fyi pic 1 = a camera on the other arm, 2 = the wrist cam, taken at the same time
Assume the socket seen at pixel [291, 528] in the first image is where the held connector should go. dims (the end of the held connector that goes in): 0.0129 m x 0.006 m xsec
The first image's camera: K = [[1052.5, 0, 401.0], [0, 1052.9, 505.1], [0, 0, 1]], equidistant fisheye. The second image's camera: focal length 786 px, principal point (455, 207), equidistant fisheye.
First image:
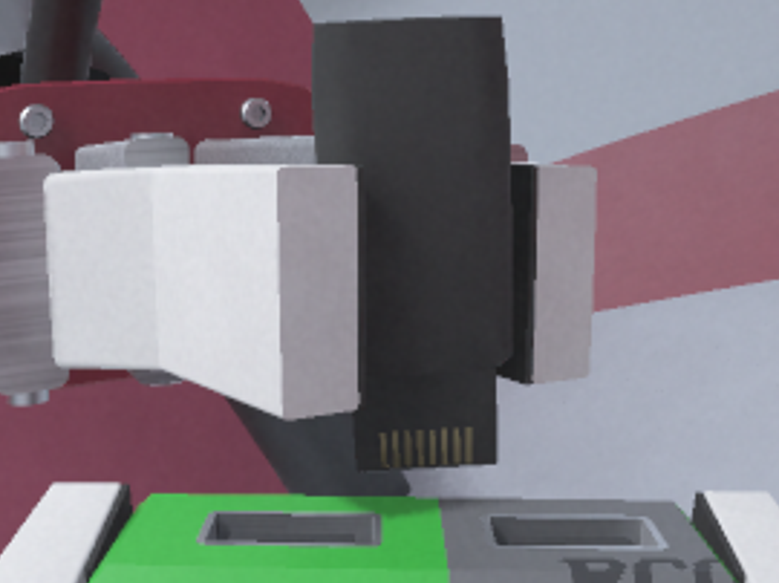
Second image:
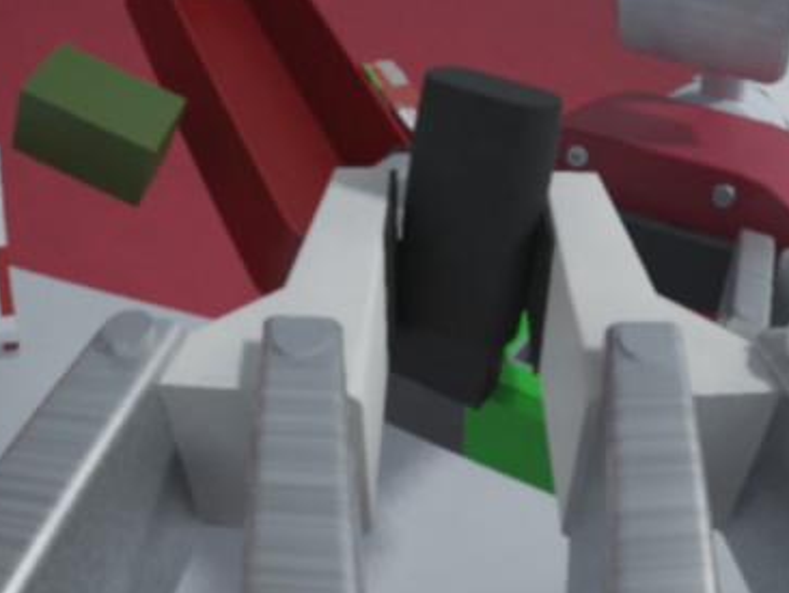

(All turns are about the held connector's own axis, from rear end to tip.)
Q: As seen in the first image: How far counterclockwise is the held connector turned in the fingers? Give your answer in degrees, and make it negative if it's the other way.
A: -29
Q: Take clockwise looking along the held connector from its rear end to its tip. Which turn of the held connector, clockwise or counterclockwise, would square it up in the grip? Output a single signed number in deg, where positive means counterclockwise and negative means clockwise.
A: 29
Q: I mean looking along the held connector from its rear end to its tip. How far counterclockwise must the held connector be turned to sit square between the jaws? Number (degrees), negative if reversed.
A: 29
